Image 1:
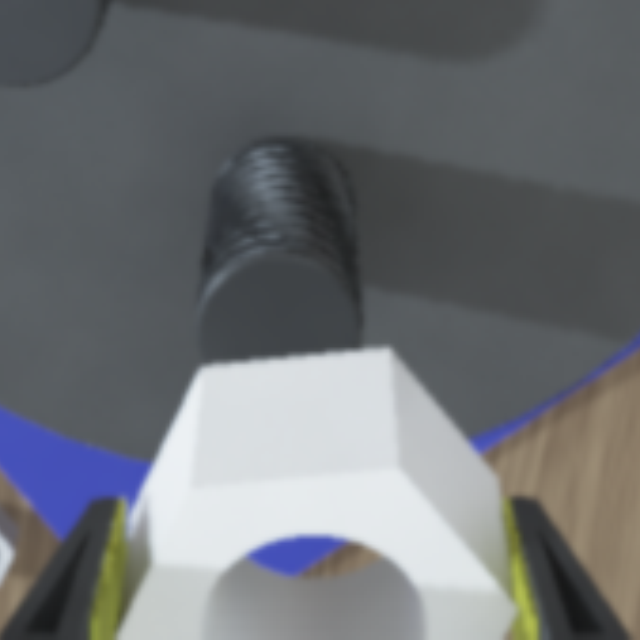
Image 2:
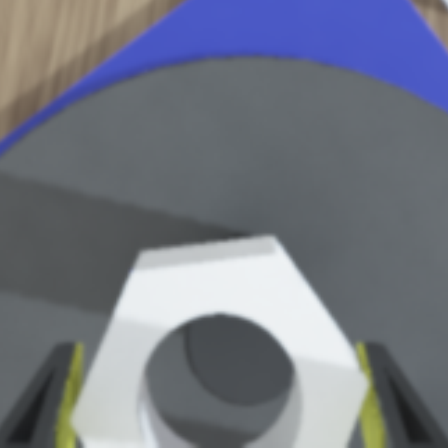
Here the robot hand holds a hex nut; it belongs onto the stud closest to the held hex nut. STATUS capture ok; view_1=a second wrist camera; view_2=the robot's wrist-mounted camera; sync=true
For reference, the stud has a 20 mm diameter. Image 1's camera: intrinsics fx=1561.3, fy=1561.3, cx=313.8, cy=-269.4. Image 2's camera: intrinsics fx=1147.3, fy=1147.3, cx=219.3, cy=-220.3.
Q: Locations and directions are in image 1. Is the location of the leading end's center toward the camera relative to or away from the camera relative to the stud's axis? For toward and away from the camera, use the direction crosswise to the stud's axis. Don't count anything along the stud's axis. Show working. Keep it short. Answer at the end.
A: Image 1: leading end at x=314, y=493, stud at x=278, y=331
Image 2: leading end at x=219, y=367, stud at x=246, y=341
Let g be the gap along the axis, d the offset away from image 1's camera, and s the offset to the right in image 1
s ≈ 4.2 mm
In image 1 it looks 15.2 mm out along the axis: 0.52 g + 0.85 d - 0.02 s = 15.2
In image 2 it looks 3.0 mm out along the axis: 0.27 g - 0.96 d - 0.08 s = 3.0
Solving: g = 24.0 mm, d = 3.3 mm
Answer: away

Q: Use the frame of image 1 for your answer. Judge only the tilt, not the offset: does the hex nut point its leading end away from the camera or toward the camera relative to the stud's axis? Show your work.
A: Leading end at x=314, y=493
10 mm back along its center line: x=314, y=569
If it were straight, that would be at x=314, y=563
The difference has a component of 6.4 px away from the camera
At about 9.39 px/mm, that's 6.4 / 9.39 = 0.7 mm
Its rear end leans asin(0.7 / 10) = 4° that way, so its leading end points toward the camera
Answer: toward

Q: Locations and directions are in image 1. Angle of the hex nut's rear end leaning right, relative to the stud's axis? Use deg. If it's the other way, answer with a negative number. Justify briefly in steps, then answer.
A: Leading end at x=314, y=493
10 mm back along its center line: x=314, y=569
If it were straight, that would be at x=314, y=563
The difference has a component of 0.1 px left
At about 10.58 px/mm, that's 0.1 / 10.58 = 0.0 mm
Its rear end leans asin(0.0 / 10) = 0° that way
Answer: 0

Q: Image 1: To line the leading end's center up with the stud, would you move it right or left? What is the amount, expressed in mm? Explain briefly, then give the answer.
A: Leading end at x=314, y=493, stud at x=278, y=331
Gap along the axis ≈ 23.9 mm
Pushed straight on, it lands at x=313, y=357
Its miss has a component of 36.3 px right
Scale that way ≈ 8.65 px/mm
Offset = 36.3 / 8.65 = 4.2 mm
Answer: 4.2 mm left

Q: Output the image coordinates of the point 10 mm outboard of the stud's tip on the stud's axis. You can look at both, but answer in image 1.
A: x=276, y=382

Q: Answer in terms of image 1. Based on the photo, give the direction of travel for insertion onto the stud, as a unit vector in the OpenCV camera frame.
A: [0.00, -0.18, 0.98]

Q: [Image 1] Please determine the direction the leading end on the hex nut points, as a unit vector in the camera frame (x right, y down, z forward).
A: [0.00, -0.25, 0.97]

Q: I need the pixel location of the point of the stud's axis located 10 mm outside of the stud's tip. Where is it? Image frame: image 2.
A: x=247, y=361

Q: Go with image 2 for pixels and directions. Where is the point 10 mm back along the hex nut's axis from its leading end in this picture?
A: x=219, y=387

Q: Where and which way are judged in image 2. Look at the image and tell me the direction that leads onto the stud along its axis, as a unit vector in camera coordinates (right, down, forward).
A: [0.00, 0.18, 0.98]

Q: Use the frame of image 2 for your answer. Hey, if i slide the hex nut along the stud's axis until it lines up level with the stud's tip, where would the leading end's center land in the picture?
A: x=220, y=318

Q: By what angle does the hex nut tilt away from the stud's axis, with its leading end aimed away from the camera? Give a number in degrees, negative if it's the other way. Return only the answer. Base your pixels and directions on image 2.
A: 4

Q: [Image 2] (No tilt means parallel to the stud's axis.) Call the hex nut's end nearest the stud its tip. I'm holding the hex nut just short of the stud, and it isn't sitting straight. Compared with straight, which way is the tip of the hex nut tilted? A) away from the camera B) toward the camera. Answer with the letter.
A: A
